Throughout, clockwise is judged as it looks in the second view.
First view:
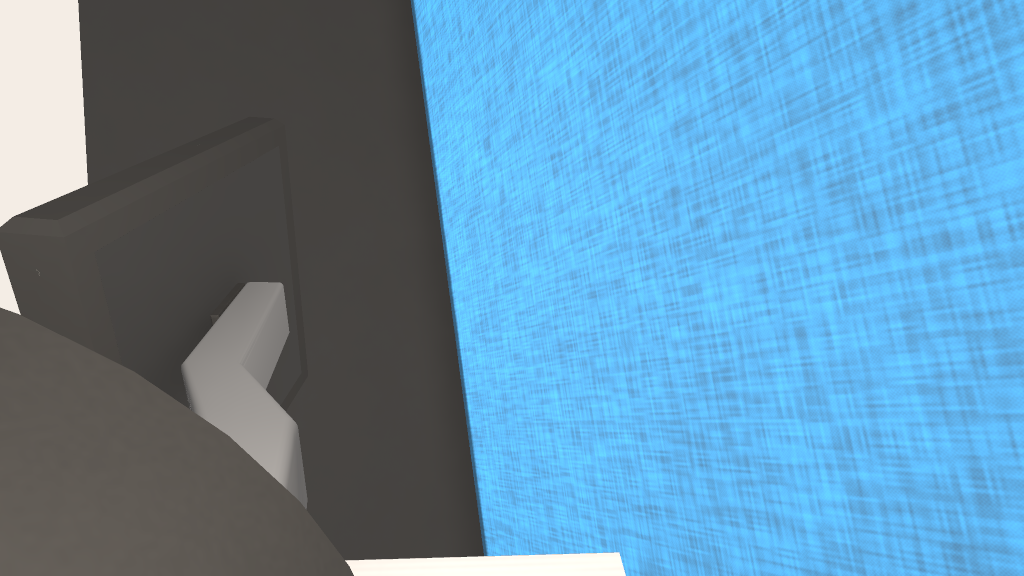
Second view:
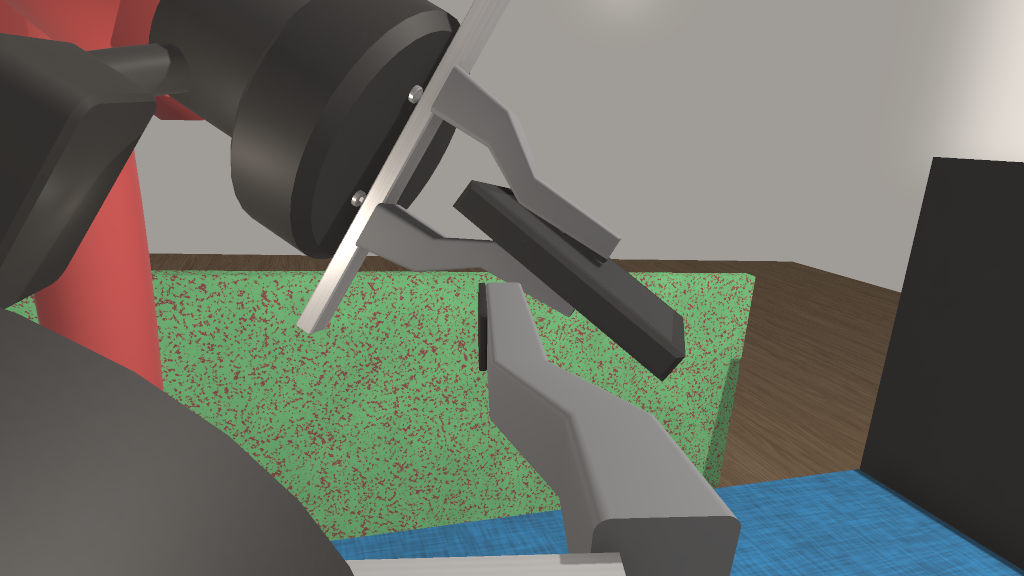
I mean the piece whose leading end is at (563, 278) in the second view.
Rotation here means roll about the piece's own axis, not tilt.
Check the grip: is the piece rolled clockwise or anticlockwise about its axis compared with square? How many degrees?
7 degrees clockwise
